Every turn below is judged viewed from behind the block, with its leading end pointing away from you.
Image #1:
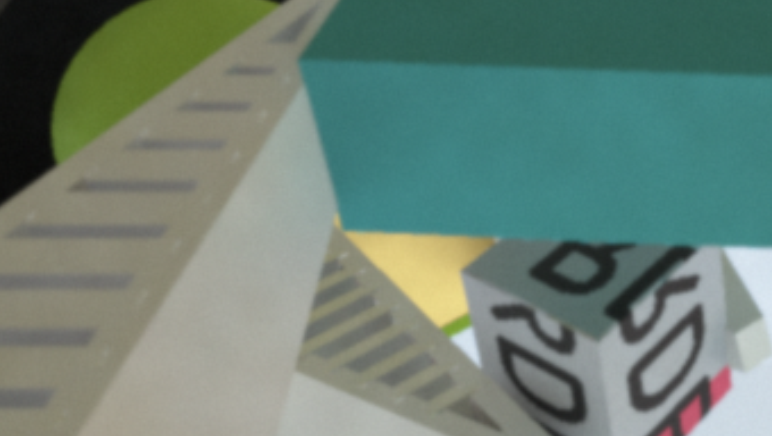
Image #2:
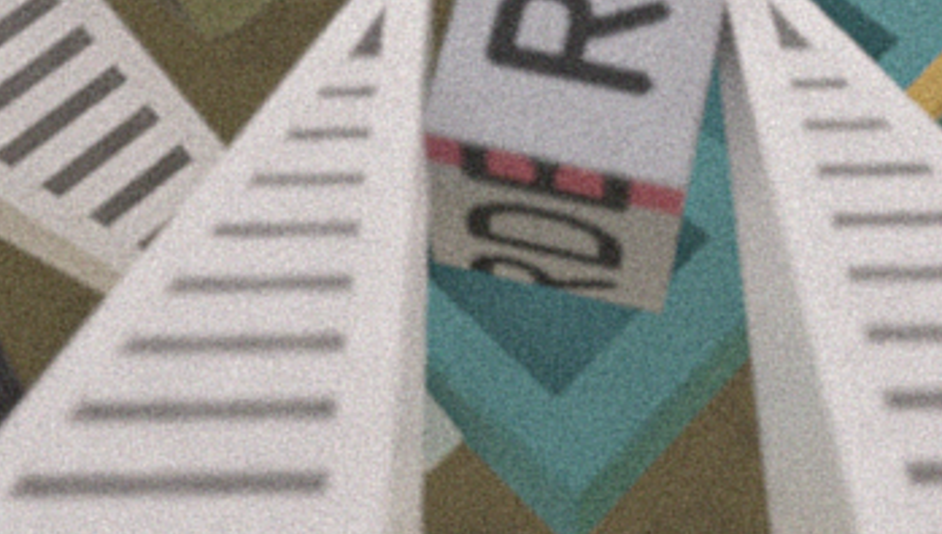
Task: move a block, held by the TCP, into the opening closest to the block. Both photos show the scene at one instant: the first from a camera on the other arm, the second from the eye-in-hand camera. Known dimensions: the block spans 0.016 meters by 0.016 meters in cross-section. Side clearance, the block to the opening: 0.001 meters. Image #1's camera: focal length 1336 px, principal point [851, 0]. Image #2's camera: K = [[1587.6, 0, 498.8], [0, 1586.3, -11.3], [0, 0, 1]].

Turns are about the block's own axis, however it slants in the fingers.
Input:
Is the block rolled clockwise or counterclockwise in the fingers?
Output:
clockwise

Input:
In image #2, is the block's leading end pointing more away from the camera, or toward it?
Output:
away
